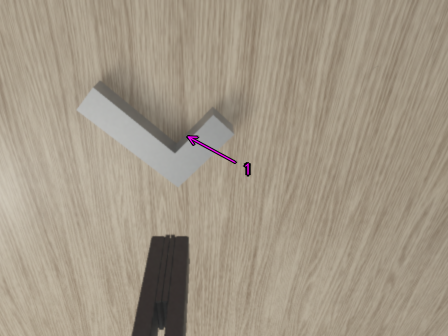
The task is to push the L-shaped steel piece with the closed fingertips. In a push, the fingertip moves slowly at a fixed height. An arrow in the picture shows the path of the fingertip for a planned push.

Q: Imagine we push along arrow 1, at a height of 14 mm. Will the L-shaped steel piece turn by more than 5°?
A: Yes
